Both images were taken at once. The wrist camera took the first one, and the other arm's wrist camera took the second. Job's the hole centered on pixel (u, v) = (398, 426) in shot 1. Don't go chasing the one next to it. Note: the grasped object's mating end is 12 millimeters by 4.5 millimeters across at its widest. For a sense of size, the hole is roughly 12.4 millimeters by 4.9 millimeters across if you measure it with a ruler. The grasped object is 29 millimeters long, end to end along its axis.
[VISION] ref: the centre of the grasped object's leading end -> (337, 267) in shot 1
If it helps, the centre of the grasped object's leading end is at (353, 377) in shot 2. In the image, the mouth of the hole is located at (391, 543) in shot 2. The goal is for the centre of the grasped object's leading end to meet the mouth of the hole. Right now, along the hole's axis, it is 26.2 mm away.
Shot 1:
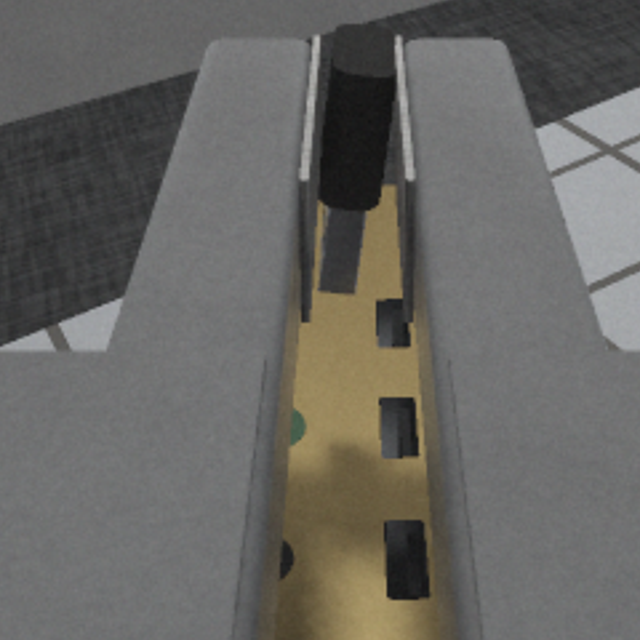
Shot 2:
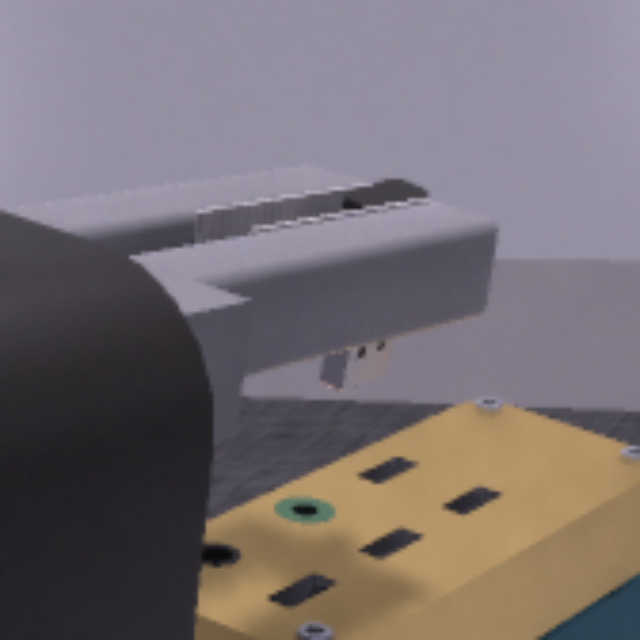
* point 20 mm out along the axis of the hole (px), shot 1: (400, 296)
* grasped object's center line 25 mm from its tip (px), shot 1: (361, 82)
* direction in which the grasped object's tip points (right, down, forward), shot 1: [-0.12, 0.92, 0.38]
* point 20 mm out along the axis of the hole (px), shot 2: (403, 425)
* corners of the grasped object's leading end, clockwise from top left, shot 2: (318, 381), (364, 361), (387, 373), (341, 392)
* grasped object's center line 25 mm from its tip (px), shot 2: (382, 221)
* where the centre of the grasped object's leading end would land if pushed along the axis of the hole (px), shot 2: (340, 533)
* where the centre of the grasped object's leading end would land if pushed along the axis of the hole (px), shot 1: (338, 441)
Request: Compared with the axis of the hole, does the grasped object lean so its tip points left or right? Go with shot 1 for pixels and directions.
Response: left
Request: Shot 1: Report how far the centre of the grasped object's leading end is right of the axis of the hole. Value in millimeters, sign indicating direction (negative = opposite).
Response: -7.9
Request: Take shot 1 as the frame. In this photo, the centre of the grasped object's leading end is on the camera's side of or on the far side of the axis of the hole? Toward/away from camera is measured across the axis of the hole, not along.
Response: camera's side
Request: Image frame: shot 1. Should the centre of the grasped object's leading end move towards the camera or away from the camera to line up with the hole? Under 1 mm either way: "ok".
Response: away
